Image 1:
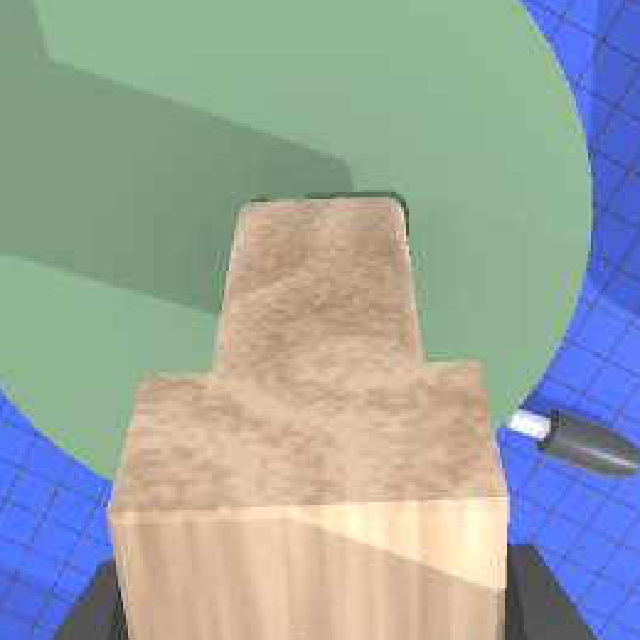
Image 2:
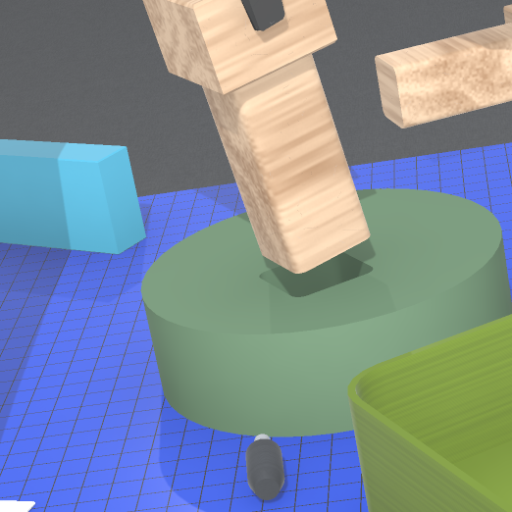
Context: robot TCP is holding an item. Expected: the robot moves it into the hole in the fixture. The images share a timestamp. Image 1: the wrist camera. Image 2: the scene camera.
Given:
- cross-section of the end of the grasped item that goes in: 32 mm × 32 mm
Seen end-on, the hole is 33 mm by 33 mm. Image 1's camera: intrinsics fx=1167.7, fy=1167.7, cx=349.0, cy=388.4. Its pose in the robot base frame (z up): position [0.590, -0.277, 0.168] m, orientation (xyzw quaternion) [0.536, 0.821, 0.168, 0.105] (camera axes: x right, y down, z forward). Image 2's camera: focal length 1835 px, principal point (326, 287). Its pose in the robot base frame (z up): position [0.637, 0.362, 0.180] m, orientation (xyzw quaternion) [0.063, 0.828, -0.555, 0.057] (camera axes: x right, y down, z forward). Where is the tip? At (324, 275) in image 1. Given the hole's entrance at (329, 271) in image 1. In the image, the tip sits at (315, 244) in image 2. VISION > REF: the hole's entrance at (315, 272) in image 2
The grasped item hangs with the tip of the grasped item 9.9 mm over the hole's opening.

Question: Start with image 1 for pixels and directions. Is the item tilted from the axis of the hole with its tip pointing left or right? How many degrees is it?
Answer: Left, 0.6°
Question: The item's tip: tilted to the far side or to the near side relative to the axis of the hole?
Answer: Near side
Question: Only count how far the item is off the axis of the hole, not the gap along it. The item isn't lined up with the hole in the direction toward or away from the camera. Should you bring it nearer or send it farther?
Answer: Farther
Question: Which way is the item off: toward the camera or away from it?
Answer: Toward the camera, 2.3 mm.
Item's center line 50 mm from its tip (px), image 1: (321, 411)
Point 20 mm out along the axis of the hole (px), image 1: (329, 302)
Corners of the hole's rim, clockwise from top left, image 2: (255, 275), (333, 247), (377, 269), (296, 299)
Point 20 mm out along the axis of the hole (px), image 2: (306, 220)
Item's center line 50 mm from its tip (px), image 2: (273, 119)
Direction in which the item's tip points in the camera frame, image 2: [0.29, 0.85, 0.43]
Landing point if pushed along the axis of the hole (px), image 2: (320, 269)
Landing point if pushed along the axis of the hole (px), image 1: (324, 261)
